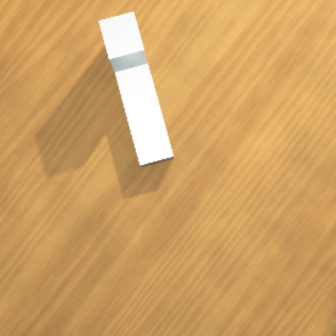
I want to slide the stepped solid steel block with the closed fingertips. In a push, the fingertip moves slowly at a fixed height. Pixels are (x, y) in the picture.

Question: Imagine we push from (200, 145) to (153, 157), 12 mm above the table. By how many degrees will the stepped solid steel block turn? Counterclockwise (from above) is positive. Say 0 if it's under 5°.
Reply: -13
